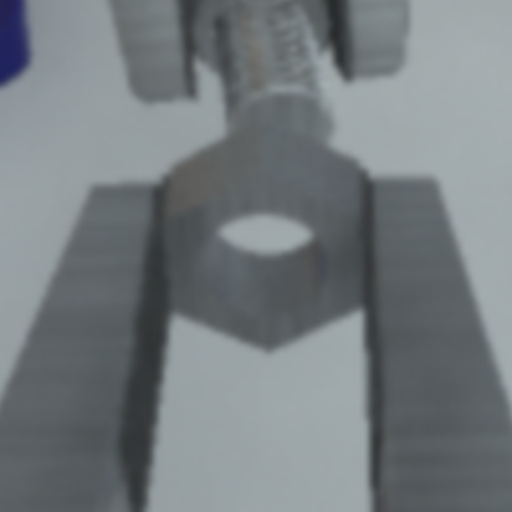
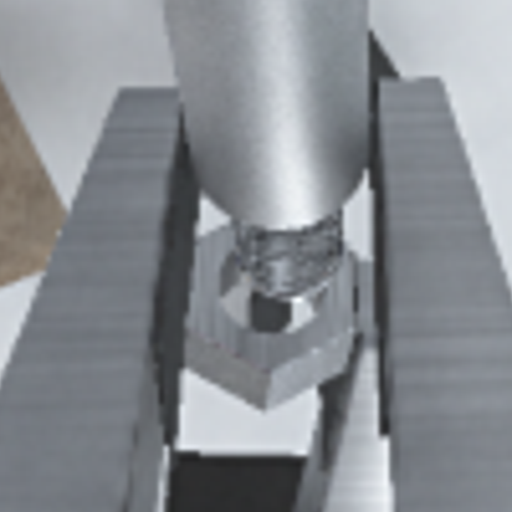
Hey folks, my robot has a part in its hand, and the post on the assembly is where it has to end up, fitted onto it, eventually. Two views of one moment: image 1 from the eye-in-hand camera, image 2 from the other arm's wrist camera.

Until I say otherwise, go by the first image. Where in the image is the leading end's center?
(267, 205)
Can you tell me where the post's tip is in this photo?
(282, 131)
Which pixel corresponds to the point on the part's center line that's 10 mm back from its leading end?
(264, 265)
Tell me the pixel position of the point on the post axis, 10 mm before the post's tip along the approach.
(293, 187)
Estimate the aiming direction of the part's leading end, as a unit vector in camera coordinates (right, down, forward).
[-0.02, -0.51, 0.86]
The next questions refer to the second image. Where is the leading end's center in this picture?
(271, 284)
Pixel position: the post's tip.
(291, 251)
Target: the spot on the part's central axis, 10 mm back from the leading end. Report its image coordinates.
(264, 324)
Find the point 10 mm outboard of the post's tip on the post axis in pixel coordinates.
(295, 291)
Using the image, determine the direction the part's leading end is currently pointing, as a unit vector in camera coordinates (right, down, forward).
[0.12, -0.65, -0.75]
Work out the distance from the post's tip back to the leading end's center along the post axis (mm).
11 mm
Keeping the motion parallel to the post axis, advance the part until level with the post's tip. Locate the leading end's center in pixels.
(265, 241)
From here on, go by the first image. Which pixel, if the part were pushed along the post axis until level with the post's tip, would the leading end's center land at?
(257, 144)
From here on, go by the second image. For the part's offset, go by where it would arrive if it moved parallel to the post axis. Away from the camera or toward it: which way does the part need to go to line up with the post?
toward
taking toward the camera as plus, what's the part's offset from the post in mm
-2 mm
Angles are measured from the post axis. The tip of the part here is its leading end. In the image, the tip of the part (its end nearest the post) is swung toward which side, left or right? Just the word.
right
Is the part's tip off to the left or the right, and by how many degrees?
The right, 8°
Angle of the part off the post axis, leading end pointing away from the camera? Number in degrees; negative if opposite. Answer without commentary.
2
